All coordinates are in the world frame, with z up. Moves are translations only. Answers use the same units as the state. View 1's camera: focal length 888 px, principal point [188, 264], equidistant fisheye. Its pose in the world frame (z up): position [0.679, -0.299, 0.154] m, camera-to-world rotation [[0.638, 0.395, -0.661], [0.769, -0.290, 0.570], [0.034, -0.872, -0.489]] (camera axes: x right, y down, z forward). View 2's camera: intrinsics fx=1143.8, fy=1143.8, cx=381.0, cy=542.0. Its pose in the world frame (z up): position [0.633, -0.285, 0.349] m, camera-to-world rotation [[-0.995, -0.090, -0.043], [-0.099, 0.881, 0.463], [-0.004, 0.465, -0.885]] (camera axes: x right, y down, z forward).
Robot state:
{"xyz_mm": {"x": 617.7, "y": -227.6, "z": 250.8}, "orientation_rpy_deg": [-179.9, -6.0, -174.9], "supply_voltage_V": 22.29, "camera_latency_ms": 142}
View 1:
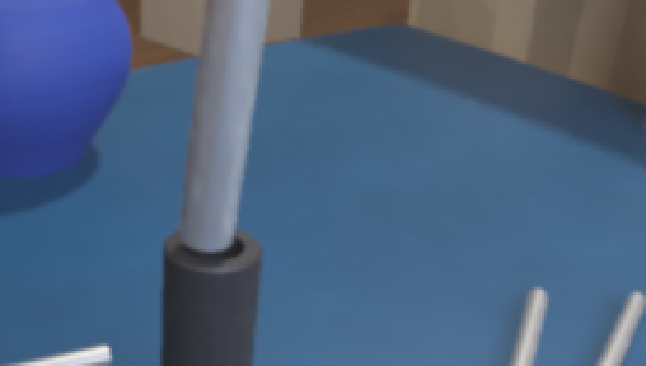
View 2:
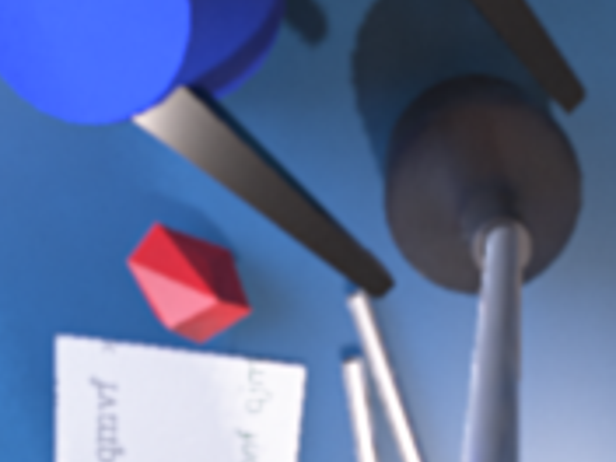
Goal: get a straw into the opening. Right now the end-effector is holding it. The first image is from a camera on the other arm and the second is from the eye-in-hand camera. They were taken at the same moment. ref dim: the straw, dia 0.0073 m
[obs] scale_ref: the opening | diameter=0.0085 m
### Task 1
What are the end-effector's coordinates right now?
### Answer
{"x": 617.7, "y": -227.6, "z": 250.8}
